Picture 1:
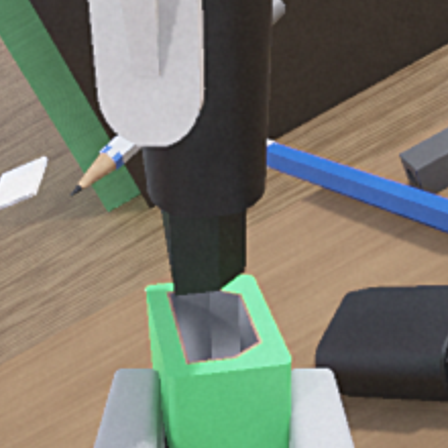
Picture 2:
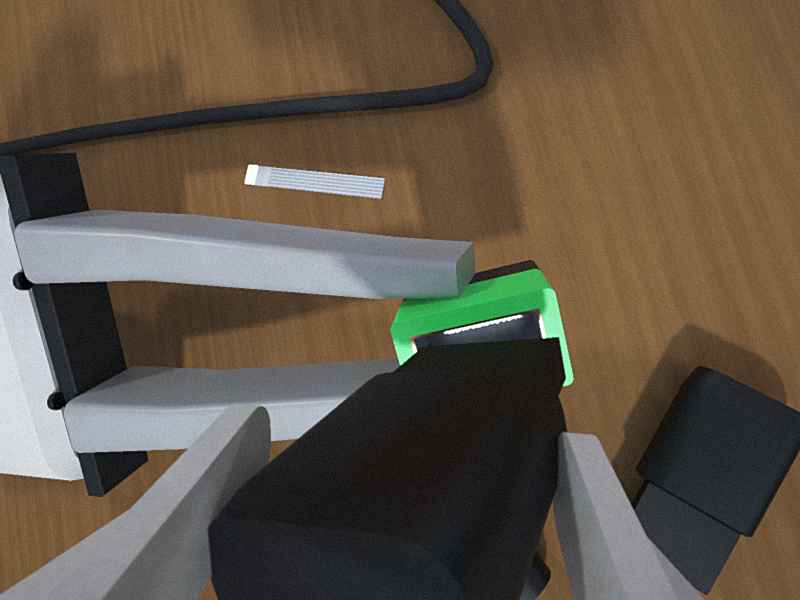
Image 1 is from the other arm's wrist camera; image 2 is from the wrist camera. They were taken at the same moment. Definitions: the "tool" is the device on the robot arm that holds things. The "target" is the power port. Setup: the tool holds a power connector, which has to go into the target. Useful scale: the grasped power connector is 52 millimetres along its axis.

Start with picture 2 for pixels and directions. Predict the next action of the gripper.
Swing the power connector's rear end 19° right, pivoting on its tip. Roll it 2° counterclockwise, as seen from its rear end. Shift the power connector 1.8 mm left and 1.3 mm away from the camera. Then guide it straight in.
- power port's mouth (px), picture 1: (213, 321)
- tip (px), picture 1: (201, 239)
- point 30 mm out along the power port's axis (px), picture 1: (206, 146)
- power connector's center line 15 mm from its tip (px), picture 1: (199, 164)
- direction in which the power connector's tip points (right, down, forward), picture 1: [0.01, 0.60, 0.80]
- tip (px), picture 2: (493, 373)
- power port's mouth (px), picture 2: (481, 354)
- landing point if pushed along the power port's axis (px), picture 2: (489, 346)
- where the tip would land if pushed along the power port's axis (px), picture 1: (205, 316)
